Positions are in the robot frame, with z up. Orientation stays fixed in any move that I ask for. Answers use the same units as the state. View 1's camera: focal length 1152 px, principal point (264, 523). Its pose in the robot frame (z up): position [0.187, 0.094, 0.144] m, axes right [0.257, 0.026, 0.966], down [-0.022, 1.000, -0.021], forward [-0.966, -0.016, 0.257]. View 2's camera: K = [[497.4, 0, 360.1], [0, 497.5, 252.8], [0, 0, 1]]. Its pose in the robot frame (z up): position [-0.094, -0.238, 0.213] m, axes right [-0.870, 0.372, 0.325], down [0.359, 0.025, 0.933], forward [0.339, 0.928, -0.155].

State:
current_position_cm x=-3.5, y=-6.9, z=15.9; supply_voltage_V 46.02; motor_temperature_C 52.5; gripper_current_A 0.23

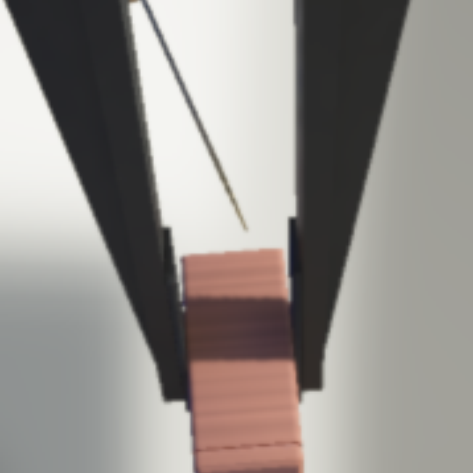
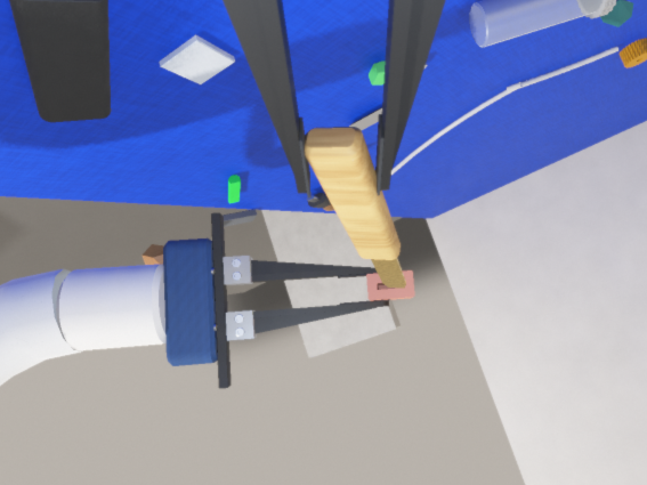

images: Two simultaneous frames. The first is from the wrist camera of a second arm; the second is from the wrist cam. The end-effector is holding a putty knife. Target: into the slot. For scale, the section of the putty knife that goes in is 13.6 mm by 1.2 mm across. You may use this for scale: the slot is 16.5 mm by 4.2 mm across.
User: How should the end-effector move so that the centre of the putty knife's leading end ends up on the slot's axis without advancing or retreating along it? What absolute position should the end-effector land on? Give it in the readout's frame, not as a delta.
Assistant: x=-3.2, y=-7.0, z=15.6
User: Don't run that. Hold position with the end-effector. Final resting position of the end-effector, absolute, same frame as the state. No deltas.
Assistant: x=-3.5, y=-6.9, z=15.9
